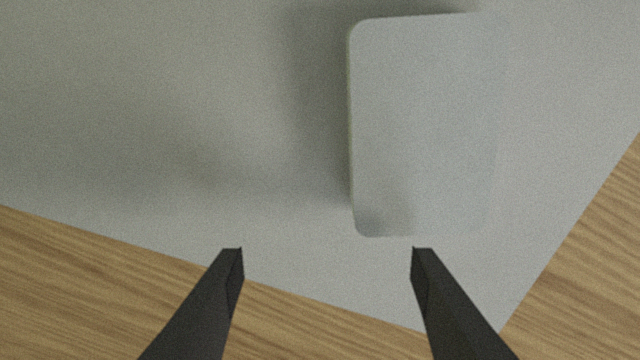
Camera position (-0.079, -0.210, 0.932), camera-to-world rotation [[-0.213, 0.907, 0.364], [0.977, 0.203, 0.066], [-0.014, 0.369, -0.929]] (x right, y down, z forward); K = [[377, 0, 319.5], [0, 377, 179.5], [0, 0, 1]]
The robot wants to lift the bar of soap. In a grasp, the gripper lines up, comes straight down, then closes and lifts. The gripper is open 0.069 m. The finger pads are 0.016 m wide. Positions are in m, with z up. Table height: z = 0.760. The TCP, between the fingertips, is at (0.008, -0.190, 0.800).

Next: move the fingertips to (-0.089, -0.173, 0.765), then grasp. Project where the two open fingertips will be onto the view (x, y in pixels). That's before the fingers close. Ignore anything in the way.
(334, 27) and (503, 26)

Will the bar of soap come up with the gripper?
Yes
